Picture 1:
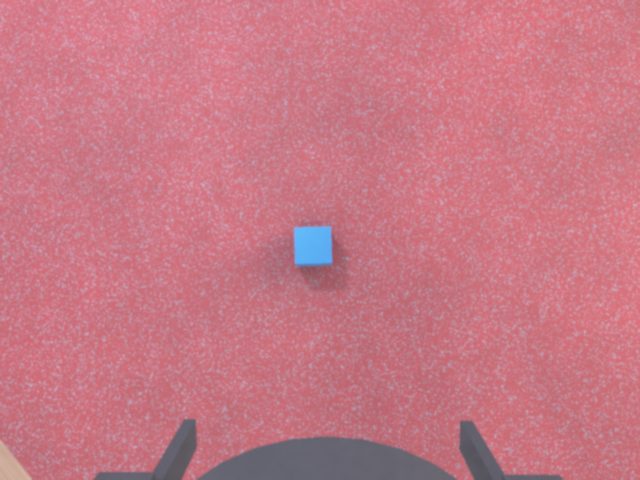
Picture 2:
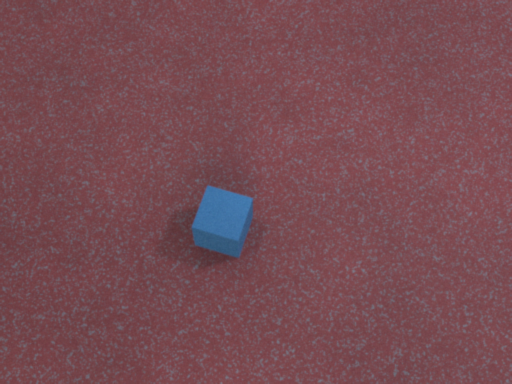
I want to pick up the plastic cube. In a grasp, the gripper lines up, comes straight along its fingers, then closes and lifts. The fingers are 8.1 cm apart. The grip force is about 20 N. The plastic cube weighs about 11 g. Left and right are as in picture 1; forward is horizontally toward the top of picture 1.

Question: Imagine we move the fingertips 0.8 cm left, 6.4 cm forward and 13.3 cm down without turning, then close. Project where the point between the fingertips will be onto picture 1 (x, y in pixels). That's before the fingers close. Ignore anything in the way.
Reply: (314, 259)

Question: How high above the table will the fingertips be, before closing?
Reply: 2.1 cm

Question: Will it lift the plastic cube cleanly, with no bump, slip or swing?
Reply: Yes.
